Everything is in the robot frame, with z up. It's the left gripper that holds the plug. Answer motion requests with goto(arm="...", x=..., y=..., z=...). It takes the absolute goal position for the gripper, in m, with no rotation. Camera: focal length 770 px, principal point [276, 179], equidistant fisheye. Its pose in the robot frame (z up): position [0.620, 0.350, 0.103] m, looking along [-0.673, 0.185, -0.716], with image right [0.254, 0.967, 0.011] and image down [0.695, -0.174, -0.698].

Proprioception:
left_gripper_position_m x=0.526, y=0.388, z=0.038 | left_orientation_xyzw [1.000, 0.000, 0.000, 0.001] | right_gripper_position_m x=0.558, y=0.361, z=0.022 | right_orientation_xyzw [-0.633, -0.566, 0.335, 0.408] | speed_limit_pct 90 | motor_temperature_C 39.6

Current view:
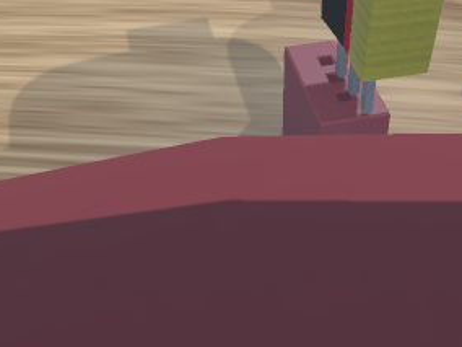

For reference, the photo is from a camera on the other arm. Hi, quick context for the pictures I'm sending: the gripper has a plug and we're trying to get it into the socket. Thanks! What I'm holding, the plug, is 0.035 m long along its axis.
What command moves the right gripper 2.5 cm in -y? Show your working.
Now at x=0.558, y=0.361, z=0.022
Move by x=0.000, y=-0.025, z=0.000
x: 0.558 + 0.000 = 0.558
y: 0.361 - 0.025 = 0.336
z: 0.022 + 0.000 = 0.022
Final answer: goto(arm="right", x=0.558, y=0.336, z=0.022)
